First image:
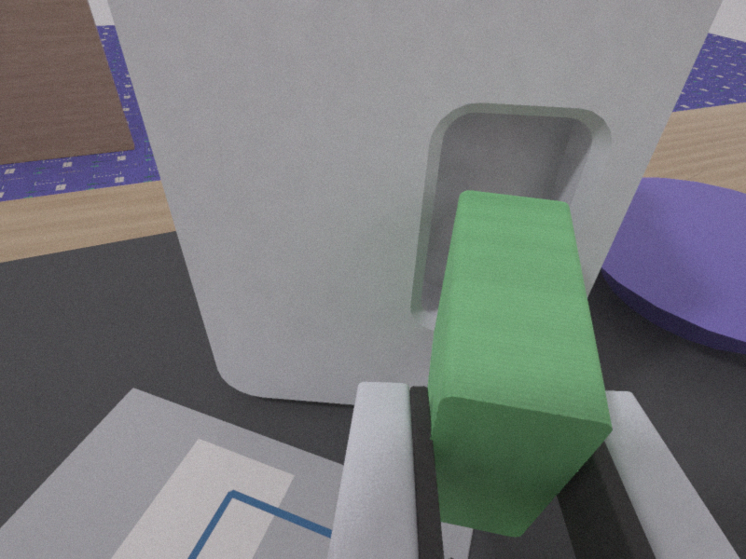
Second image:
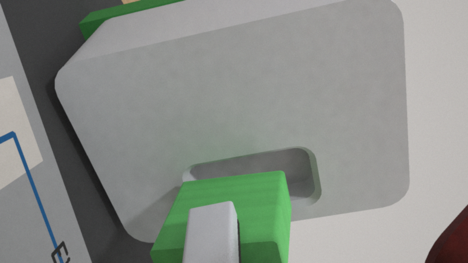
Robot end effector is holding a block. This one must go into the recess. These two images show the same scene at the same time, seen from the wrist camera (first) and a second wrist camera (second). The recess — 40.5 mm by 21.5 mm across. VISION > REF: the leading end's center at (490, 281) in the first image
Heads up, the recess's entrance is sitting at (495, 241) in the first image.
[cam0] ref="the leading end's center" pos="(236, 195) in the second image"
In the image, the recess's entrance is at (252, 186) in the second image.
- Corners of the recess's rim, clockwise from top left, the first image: (447, 115), (606, 124), (530, 330), (418, 322)
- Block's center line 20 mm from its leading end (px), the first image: (489, 384)
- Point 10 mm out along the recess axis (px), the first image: (504, 280)
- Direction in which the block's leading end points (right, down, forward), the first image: [0.19, -0.70, 0.69]
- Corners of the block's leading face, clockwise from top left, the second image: (181, 181), (284, 170), (292, 209), (193, 219)
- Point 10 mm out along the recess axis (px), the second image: (252, 206)
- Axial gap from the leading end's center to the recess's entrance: 4 mm
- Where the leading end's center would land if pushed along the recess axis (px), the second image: (236, 187)
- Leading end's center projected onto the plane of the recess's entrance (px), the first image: (487, 266)
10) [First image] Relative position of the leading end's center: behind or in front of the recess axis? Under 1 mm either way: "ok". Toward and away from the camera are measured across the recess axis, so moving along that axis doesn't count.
Behind
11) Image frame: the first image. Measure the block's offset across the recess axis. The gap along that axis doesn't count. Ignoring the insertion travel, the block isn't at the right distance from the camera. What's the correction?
Bring it closer to the camera.
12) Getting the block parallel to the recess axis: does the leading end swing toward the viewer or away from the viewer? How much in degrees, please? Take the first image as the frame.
Away, 3°
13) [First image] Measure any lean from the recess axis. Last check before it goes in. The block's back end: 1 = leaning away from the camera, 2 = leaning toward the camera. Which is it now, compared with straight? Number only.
1
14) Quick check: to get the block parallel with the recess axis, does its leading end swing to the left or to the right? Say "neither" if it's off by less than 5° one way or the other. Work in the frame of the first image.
Left
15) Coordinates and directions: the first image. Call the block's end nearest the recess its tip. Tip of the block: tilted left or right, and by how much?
Right by 8°
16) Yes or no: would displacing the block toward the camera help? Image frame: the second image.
Yes
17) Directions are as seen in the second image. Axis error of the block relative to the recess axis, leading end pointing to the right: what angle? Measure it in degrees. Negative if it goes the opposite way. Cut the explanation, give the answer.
7
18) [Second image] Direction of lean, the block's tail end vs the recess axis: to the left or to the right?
Left
